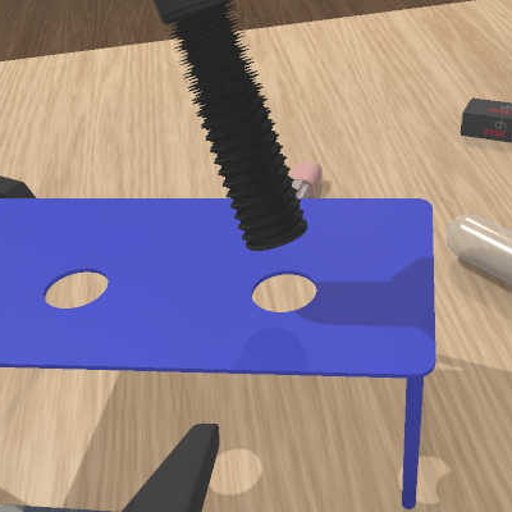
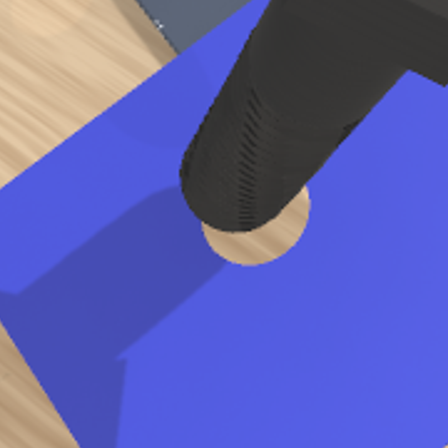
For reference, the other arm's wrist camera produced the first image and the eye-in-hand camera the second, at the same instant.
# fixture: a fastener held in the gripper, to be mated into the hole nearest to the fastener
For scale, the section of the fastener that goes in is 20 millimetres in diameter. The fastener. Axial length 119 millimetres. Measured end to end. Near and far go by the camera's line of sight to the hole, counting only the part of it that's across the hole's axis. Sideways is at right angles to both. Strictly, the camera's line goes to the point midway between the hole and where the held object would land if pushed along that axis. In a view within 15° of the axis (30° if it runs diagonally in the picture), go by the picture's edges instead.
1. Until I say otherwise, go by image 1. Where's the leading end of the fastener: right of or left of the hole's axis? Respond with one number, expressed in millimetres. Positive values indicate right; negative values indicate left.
0

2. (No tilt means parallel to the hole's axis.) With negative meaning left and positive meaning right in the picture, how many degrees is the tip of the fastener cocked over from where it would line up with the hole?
11°

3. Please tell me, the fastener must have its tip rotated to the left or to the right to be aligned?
To the left.

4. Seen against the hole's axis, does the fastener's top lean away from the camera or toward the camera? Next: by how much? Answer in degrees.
18° away
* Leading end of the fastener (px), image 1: (277, 237)
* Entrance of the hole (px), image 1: (284, 290)
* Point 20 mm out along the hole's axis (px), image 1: (276, 237)
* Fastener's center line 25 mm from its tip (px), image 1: (248, 153)
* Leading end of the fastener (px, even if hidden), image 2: (235, 178)
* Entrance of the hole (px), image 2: (254, 208)
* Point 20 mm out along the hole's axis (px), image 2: (235, 176)
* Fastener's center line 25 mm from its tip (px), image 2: (264, 136)
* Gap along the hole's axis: 20 mm
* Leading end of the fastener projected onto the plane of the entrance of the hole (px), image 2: (254, 209)
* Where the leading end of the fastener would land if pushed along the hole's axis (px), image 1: (284, 290)

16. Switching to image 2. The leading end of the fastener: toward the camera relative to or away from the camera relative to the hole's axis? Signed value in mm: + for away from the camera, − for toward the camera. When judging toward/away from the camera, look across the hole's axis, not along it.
0

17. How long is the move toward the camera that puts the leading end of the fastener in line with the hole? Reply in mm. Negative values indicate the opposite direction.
0
